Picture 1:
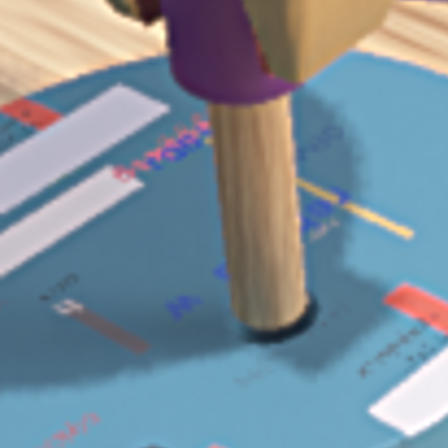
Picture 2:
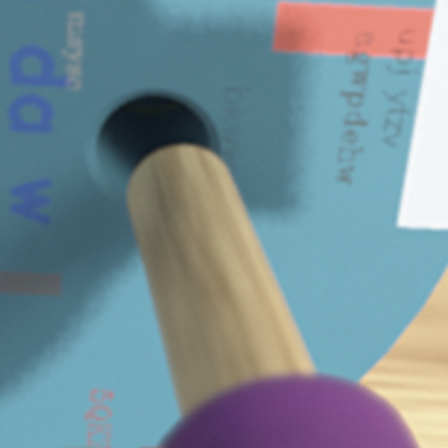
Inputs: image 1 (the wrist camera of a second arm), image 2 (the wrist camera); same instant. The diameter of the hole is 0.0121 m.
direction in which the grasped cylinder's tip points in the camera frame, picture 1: [-0.01, 0.73, 0.69]
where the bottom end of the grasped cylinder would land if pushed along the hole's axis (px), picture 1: [272, 328]

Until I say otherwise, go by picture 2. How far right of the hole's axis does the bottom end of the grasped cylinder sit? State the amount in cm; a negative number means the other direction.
0.23
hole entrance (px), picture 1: [271, 314]
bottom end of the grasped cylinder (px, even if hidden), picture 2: [177, 187]
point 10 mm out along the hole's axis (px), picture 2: [154, 195]

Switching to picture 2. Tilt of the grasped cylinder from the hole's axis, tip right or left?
left

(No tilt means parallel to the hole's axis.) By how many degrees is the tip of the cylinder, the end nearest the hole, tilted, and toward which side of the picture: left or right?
6.9° to the left
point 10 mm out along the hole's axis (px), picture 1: [261, 260]

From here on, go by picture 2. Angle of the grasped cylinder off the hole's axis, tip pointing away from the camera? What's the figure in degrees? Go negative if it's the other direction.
-1.4
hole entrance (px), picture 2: [153, 152]

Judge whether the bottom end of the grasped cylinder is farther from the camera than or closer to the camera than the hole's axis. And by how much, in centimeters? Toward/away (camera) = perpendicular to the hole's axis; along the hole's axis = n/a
0.25 cm farther

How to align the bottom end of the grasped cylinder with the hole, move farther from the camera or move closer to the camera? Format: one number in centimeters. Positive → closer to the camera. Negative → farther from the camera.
0.25
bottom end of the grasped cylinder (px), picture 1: [269, 310]
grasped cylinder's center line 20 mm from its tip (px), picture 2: [213, 291]
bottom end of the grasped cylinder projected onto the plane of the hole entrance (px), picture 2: [176, 173]

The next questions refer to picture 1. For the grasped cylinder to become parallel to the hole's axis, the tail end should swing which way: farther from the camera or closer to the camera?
farther

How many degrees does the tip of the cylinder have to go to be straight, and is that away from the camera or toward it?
6.0°, toward the camera
